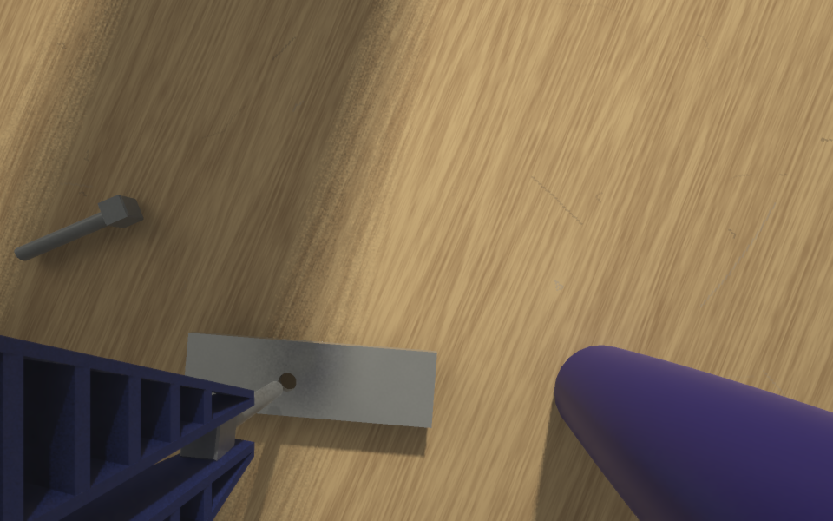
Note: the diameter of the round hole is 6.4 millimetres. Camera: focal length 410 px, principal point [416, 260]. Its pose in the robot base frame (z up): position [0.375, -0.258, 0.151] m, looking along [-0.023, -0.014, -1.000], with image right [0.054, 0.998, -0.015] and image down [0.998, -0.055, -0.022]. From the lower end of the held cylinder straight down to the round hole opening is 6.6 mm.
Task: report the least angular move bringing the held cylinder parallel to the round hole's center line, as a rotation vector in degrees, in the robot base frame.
[-1, 2, 0]
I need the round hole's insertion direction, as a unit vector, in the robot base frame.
[0.00, 0.00, -1.00]
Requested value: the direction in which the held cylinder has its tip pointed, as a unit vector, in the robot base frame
[0.03, 0.03, -1.00]
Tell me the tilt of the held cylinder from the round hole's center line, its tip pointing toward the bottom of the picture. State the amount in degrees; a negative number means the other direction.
1.9
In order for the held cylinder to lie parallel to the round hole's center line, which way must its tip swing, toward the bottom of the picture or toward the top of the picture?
up
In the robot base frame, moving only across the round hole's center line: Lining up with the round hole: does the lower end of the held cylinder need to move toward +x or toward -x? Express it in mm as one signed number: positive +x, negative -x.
-0.4
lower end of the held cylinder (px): [275, 389]
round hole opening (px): [287, 382]
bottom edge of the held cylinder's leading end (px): [275, 397]
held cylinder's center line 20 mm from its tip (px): [248, 407]
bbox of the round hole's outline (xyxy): [278, 372, 296, 391]
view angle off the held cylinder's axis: 24.9°
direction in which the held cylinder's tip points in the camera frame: [0.04, 0.06, 1.00]
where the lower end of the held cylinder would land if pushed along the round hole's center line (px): [282, 383]
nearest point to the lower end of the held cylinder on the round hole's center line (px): [280, 387]
